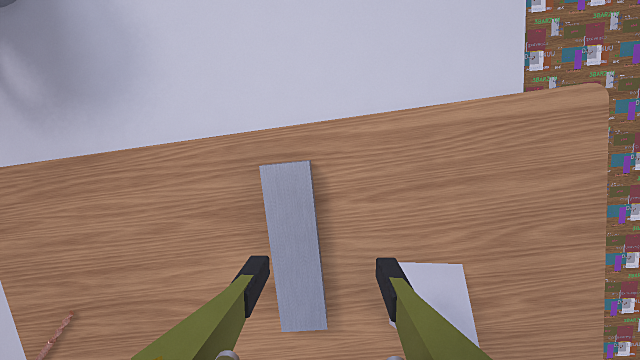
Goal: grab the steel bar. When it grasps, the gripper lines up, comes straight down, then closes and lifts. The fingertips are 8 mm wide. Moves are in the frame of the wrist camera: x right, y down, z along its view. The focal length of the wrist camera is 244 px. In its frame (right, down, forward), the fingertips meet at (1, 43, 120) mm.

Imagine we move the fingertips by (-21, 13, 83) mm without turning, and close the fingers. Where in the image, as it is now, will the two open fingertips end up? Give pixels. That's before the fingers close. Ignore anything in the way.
(265, 246) and (327, 247)

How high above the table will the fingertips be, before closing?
9 mm

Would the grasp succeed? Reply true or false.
true

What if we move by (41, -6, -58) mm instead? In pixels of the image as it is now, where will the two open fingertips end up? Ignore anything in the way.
(380, 319) and (591, 325)
